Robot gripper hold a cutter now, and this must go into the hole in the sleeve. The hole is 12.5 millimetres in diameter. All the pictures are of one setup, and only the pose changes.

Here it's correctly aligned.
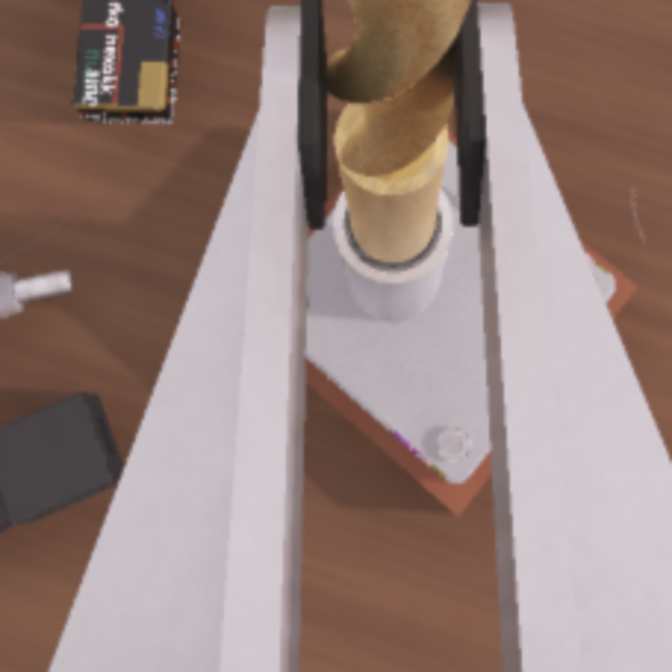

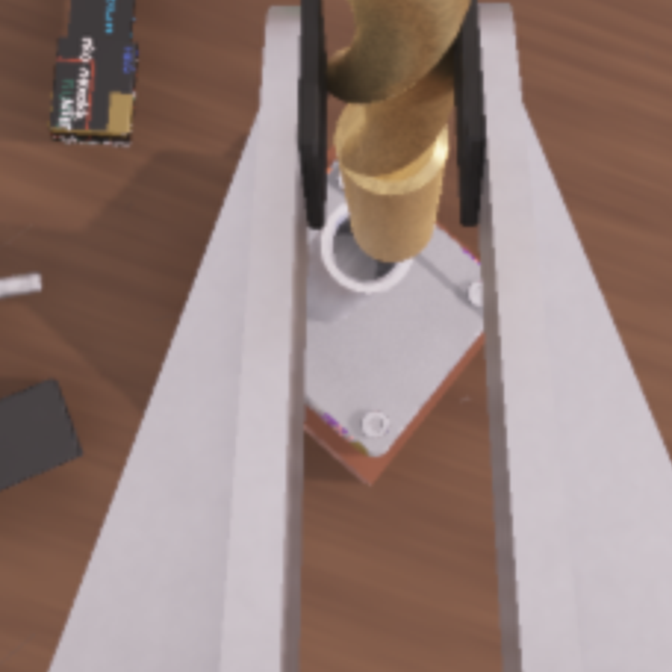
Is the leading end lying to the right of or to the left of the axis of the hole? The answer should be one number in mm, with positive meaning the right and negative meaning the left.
-4

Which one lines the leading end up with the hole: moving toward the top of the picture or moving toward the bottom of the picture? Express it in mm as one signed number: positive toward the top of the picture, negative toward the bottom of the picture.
4

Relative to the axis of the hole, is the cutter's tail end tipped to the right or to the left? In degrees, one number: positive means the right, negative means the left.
-9
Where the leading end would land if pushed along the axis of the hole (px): x=345, y=266

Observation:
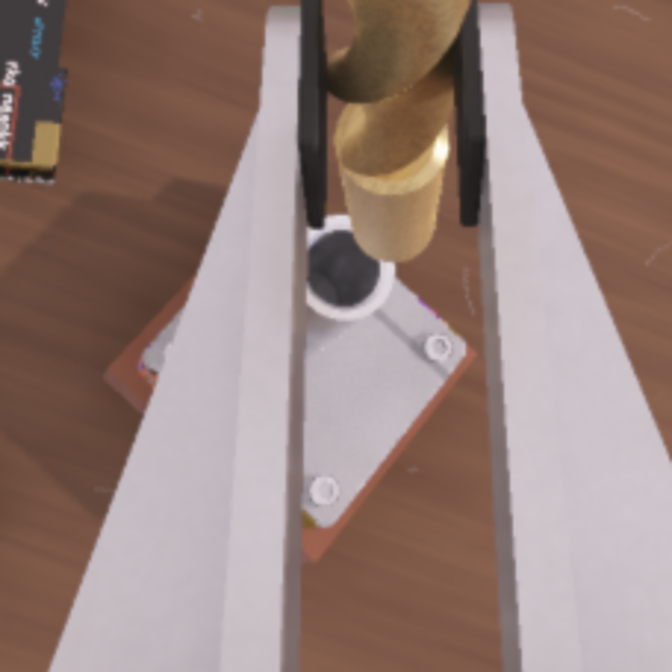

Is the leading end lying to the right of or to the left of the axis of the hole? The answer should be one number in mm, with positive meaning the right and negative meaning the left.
0

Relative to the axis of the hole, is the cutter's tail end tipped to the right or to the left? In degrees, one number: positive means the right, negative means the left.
-15
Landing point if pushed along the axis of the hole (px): x=344, y=266

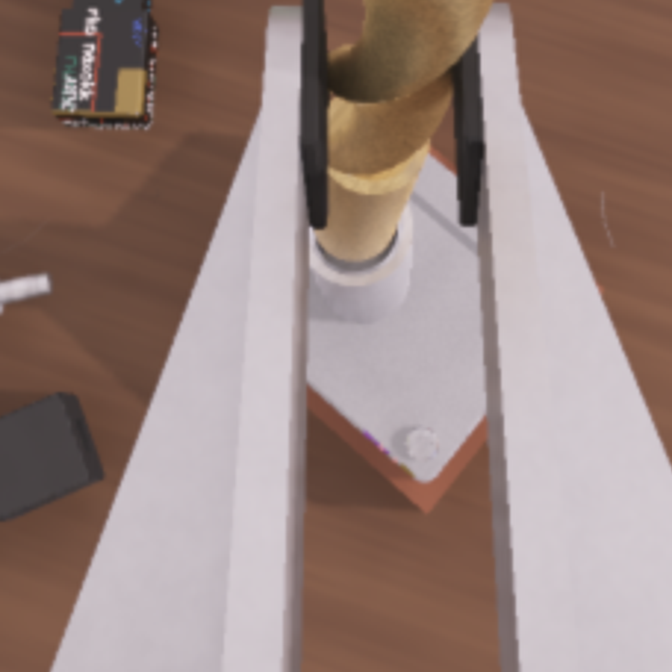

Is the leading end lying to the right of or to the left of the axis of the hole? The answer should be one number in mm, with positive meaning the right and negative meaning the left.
0

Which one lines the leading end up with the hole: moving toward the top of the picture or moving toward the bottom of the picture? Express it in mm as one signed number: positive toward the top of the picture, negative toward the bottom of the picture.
0

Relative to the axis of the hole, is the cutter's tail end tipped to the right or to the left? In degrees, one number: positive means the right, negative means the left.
4
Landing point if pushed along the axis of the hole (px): x=355, y=227

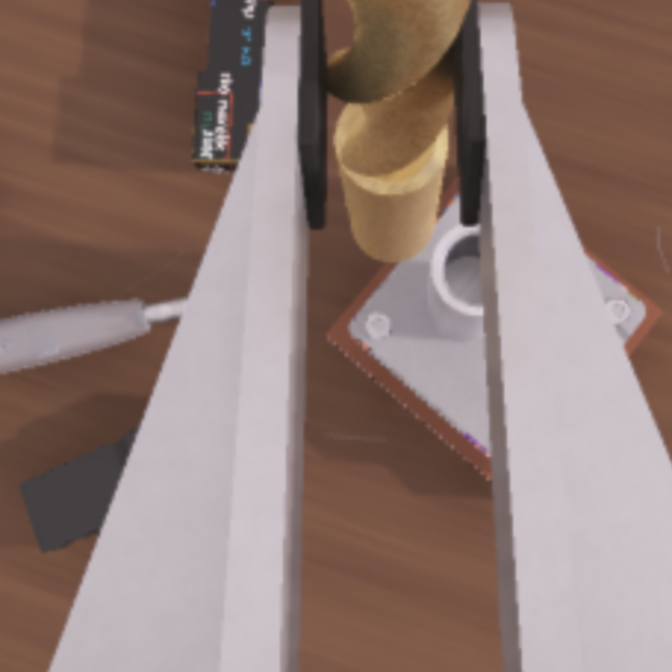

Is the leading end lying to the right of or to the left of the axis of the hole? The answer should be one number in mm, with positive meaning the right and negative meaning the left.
-15

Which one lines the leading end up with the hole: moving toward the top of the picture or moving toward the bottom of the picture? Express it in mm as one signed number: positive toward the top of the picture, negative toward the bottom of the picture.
1

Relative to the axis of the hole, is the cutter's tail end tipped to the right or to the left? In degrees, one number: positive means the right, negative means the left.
0
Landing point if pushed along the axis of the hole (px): x=393, y=271

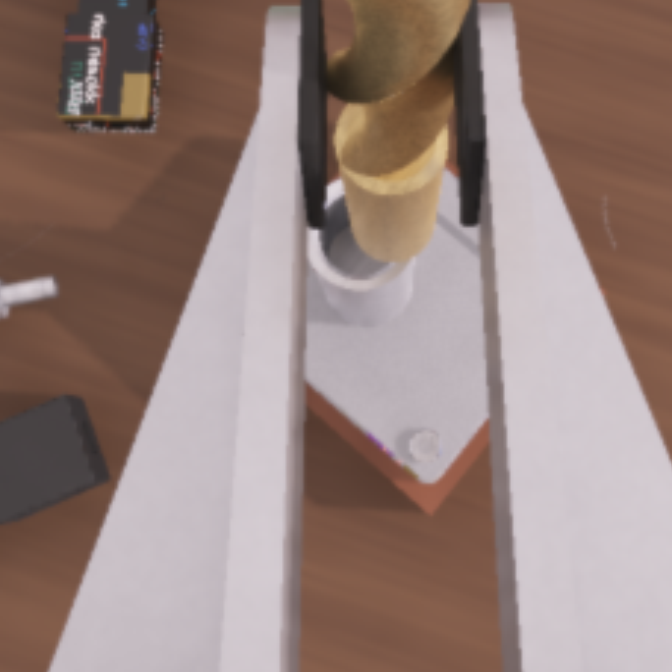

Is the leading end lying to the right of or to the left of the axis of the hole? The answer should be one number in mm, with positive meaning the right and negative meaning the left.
5

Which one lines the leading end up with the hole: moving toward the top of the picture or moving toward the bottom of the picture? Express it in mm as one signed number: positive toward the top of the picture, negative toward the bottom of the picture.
0

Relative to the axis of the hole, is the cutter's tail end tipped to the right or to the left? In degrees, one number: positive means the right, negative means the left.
0
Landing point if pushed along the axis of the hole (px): x=393, y=231

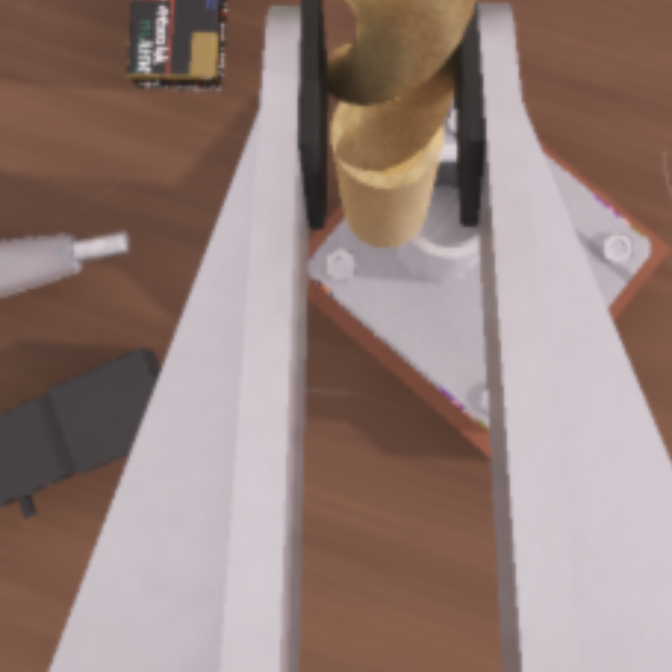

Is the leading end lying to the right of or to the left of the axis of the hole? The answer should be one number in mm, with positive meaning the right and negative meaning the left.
-10

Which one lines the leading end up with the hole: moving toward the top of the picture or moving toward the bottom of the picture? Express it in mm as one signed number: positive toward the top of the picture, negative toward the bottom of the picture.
2

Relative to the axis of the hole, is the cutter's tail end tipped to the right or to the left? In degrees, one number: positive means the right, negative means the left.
1
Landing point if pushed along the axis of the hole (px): x=385, y=215

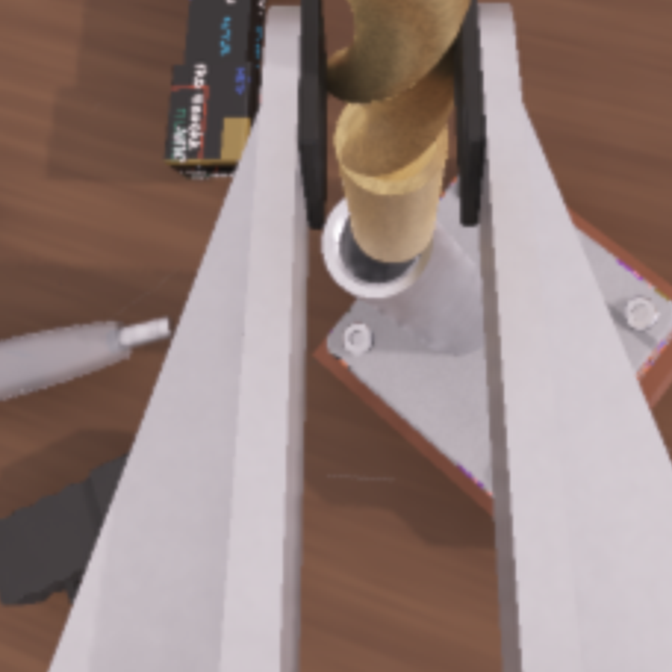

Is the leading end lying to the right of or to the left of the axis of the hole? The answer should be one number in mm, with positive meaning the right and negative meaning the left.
4

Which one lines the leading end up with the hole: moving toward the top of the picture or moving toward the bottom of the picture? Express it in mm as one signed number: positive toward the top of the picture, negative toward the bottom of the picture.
-1

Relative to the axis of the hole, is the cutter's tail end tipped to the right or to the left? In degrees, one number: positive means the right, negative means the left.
13
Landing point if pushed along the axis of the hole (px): x=406, y=235
